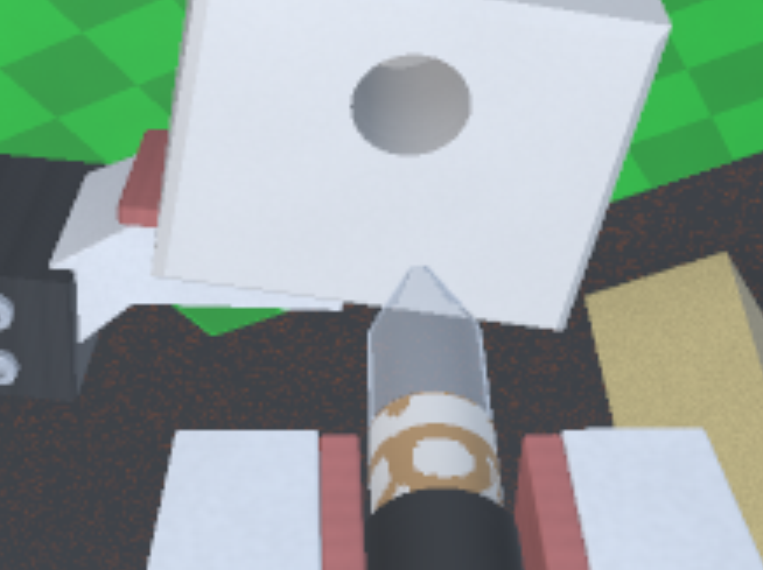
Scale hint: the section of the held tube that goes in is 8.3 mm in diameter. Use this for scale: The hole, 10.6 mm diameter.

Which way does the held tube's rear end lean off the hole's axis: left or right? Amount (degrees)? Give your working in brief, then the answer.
Tip at (419, 275)
20 mm back along its center line: (434, 472)
If it were straight, that would be at (441, 471)
The difference has a component of 7.5 px left
At about 15.41 px/mm, that's 7.5 / 15.41 = 0.5 mm
Its rear end leans asin(0.5 / 20) = 1° that way, so its tip points right
Answer: left, 1°
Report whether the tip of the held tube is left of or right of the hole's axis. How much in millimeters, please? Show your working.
Tip at (419, 275), hole at (411, 106)
Gap along the axis ≈ 21.9 mm
Pushed straight in, it lands at (402, 118)
Its miss has a component of 10.3 px left
Scale that way ≈ 11.34 px/mm
Offset = 10.3 / 11.34 = 0.9 mm
Answer: left, 0.9 mm
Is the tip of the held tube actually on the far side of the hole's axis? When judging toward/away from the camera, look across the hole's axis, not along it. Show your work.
Tip at (419, 275), hole at (411, 106)
Gap along the axis ≈ 21.9 mm
Pushed straight in, it lands at (402, 118)
Its miss has a component of 10.9 px away from the camera
Scale that way ≈ 9.44 px/mm
Offset = 10.9 / 9.44 = 1.2 mm
Answer: yes
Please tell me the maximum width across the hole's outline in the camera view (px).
121 px
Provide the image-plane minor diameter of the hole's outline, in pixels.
100 px
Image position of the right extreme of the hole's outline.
(471, 99)
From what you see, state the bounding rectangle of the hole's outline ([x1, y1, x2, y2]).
[350, 54, 471, 155]
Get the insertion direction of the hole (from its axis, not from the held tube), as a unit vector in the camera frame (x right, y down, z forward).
[0.00, -0.54, 0.84]
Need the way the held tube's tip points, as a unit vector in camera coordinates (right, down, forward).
[0.02, -0.54, 0.84]
